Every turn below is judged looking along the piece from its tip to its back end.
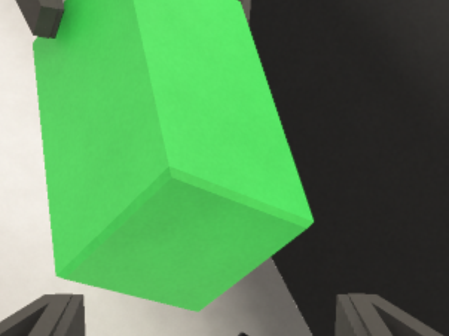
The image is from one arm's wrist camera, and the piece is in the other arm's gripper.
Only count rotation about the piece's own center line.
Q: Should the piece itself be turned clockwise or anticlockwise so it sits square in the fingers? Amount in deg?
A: 17° anticlockwise

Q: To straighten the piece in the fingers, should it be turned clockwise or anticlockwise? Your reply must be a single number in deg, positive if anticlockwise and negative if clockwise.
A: 17
